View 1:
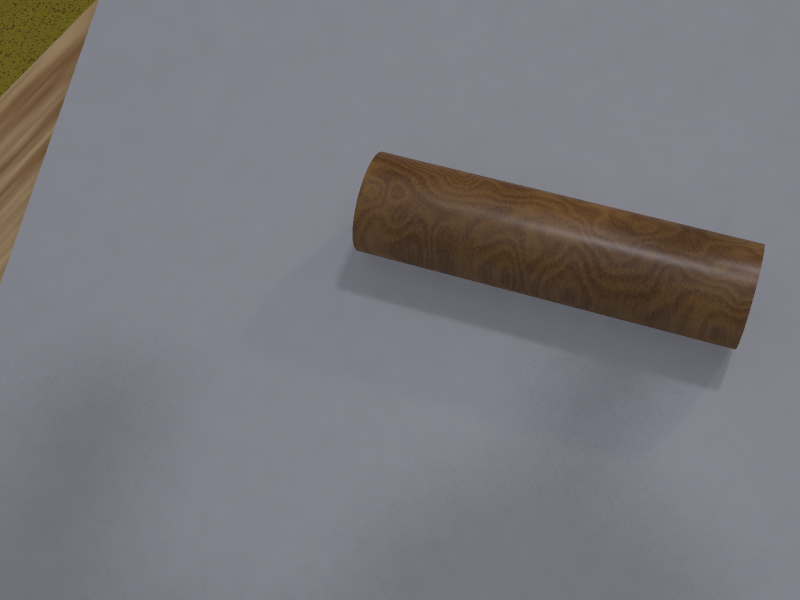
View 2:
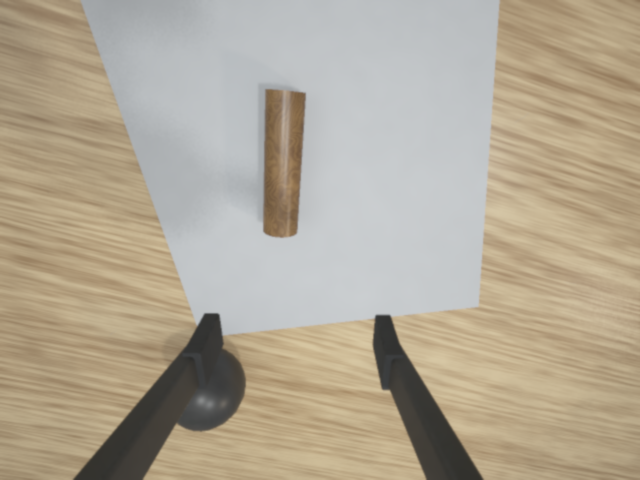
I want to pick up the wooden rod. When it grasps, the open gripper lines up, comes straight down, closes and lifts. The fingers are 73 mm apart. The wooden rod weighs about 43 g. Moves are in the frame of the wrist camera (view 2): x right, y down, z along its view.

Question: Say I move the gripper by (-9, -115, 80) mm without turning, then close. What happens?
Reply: It slips out of the fingers as they lift.
